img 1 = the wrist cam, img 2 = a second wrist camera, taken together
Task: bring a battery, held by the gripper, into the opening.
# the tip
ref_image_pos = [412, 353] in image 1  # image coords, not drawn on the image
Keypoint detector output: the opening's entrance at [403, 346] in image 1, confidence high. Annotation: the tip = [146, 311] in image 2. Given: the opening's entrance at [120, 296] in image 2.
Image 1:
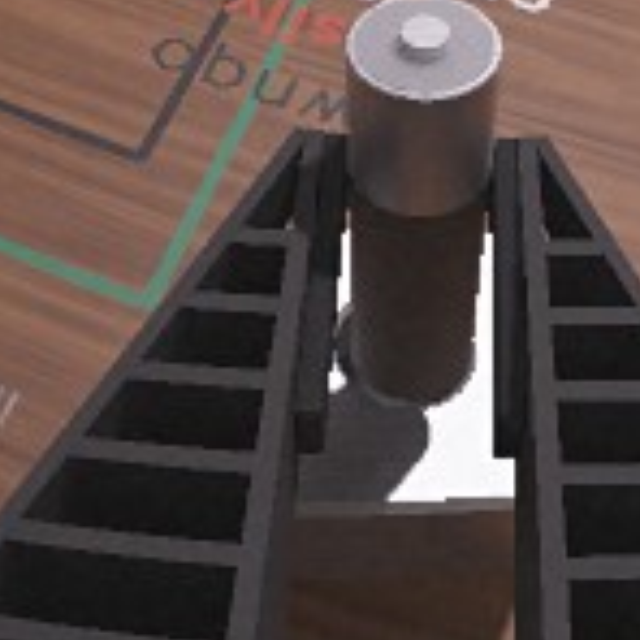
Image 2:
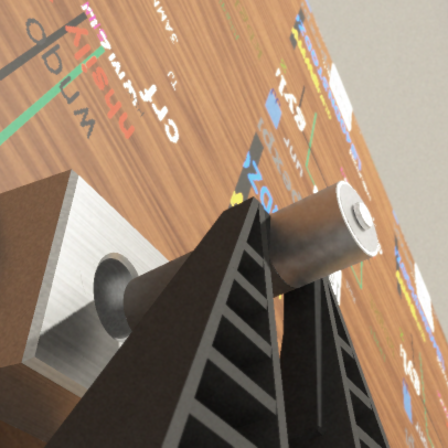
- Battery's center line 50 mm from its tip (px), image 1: [424, 42]
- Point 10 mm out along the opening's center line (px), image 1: [419, 303]
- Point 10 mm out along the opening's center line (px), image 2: [160, 286]
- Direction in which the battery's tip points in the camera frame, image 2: [-0.81, 0.45, 0.37]
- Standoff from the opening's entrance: 8.2 mm
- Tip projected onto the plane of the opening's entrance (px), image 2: [112, 319]
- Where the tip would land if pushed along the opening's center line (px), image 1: [399, 386]

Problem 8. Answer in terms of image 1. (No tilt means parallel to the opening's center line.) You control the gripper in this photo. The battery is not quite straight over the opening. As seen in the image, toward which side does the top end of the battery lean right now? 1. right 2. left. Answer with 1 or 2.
2

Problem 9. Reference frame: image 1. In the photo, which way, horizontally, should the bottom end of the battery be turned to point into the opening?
Left

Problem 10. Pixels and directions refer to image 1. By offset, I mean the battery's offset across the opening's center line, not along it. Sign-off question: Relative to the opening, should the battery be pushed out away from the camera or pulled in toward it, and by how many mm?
Out away from the camera, 6.0 mm

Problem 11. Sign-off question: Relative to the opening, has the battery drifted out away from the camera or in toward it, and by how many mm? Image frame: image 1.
In toward the camera, 6.0 mm
